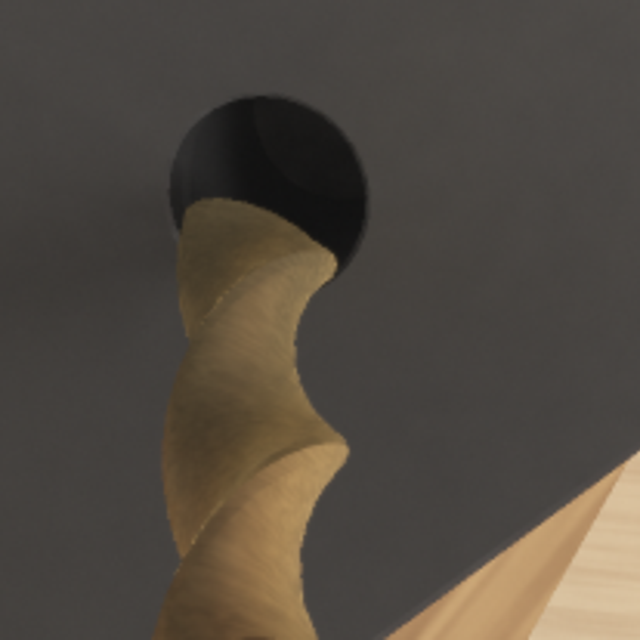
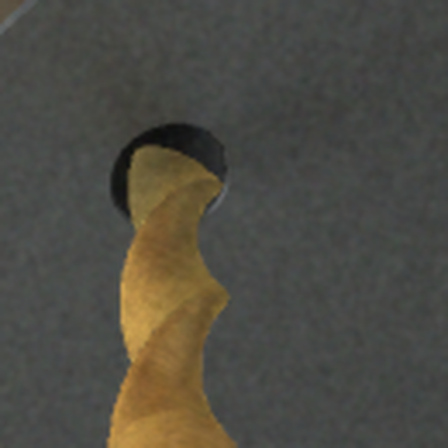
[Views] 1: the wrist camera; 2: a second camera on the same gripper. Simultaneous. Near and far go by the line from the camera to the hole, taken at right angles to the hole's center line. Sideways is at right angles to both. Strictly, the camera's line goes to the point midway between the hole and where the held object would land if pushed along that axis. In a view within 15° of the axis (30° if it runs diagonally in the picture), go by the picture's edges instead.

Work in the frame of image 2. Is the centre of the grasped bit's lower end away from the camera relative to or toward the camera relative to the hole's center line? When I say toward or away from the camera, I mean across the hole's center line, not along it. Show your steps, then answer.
Image 2: leading end at [175, 172], hole at [170, 178]
Image 1: leading end at [256, 242], hole at [265, 197]
Let g be the gap along the axis, d the offset away from image 2's camera, and s the offset to the right in image 2
s ≈ 0.7 mm
In image 2 it looks -0.4 mm out along the axis: 0.53 g + 0.85 d = -0.4
In image 1 it looks 2.4 mm out along the axis: 0.33 g - 0.46 d + 0.83 s = 2.4
Solving: g = 2.6 mm, d = -2.1 mm
Answer: Toward
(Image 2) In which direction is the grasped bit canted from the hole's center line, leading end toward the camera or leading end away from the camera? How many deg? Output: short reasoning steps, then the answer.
Leading end at [175, 172]
30 mm back along its center line: [174, 309]
If it were straight, that would be at [250, 341]
The difference has a component of 53.9 px toward the camera
At about 9.47 px/mm, that's 53.9 / 9.47 = 5.7 mm
Its tail end leans asin(5.7 / 30) = 11° that way, so its leading end points away from the camera
Answer: Away, 11 deg
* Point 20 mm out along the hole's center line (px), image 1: [185, 287]
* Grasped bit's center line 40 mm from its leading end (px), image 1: [254, 571]
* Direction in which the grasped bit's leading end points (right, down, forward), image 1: [0.01, -0.20, 0.98]
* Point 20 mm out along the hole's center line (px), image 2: [215, 283]
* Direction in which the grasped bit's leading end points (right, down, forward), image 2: [0.01, -0.20, 0.98]
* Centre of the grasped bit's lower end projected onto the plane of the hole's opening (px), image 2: [170, 160]
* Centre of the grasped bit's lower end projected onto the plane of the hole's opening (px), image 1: [266, 231]
